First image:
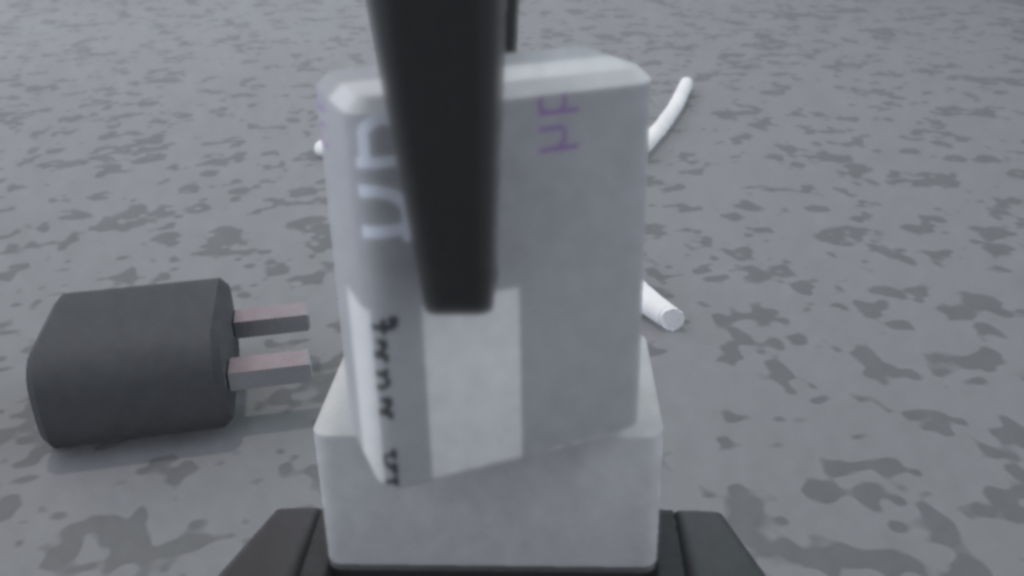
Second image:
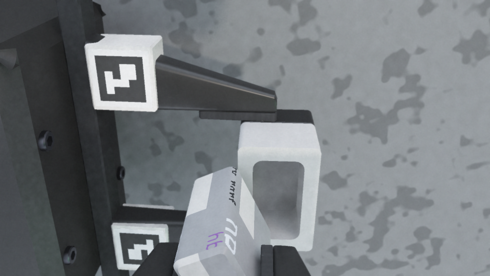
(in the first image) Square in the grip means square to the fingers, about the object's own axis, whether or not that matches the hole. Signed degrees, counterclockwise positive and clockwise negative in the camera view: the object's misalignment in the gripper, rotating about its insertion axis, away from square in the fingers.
25°
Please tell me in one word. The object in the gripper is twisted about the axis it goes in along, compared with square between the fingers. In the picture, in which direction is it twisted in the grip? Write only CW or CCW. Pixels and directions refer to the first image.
CCW
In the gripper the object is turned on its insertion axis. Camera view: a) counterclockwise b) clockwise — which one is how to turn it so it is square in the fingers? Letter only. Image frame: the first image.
b
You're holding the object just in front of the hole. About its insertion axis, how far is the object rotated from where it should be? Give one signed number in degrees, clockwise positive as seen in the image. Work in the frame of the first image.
-25°
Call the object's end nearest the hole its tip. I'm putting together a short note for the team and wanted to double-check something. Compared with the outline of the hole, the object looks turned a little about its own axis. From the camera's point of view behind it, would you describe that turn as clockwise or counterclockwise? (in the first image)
Counterclockwise
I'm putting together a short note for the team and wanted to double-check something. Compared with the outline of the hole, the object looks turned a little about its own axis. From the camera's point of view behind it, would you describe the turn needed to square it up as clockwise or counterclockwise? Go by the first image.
Clockwise
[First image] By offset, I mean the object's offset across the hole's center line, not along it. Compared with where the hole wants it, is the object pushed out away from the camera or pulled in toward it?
Pulled in
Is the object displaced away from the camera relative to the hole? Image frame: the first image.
No
